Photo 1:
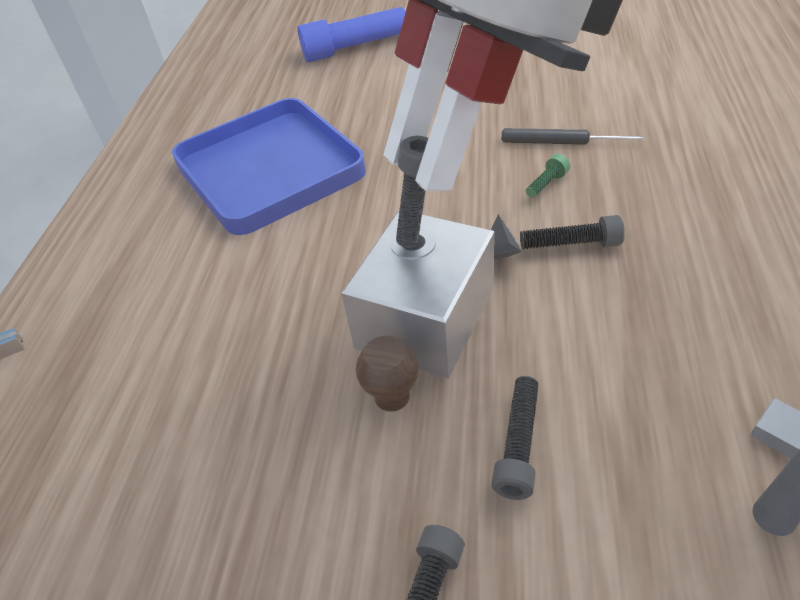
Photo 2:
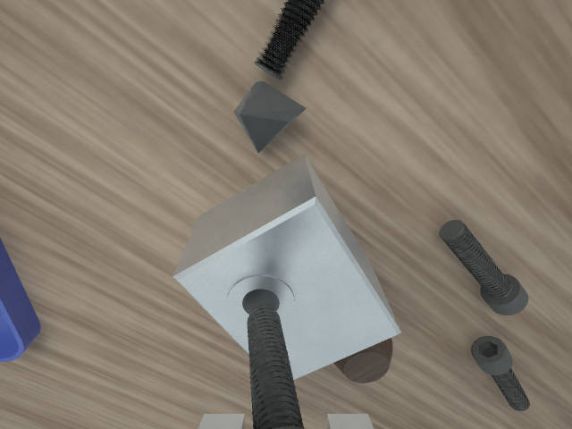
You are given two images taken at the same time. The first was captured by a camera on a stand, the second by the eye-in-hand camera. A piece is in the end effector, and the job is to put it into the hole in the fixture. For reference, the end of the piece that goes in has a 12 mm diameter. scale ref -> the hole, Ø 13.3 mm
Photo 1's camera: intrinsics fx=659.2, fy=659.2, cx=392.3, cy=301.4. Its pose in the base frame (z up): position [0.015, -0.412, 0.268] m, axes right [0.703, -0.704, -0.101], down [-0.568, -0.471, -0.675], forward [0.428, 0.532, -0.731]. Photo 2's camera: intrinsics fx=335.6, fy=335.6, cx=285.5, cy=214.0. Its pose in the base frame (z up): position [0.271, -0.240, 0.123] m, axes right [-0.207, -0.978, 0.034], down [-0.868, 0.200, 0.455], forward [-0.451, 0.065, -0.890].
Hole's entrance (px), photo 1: (413, 242)
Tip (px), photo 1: (406, 240)
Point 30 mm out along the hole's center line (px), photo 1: (408, 197)
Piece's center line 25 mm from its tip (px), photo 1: (411, 204)
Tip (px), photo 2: (263, 320)
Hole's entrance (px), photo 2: (260, 303)
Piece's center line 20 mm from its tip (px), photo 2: (269, 361)
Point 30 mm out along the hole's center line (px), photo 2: (257, 378)
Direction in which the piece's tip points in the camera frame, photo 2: [-0.15, -0.31, 0.94]
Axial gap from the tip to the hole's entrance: 4.0 mm
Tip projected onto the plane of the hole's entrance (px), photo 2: (263, 312)
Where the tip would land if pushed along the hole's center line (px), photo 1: (407, 246)
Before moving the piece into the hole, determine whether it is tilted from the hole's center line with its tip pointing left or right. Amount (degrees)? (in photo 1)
11 degrees left
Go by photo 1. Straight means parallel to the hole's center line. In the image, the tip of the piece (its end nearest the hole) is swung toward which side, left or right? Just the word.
left
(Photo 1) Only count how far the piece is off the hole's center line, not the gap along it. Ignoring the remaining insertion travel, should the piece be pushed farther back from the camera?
Yes.
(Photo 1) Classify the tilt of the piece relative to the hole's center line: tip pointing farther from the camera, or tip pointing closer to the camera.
Farther
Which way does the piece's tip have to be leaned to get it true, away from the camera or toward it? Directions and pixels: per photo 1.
Toward
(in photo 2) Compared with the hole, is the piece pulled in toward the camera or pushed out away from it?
Pushed out
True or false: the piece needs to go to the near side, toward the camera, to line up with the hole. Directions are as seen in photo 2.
True
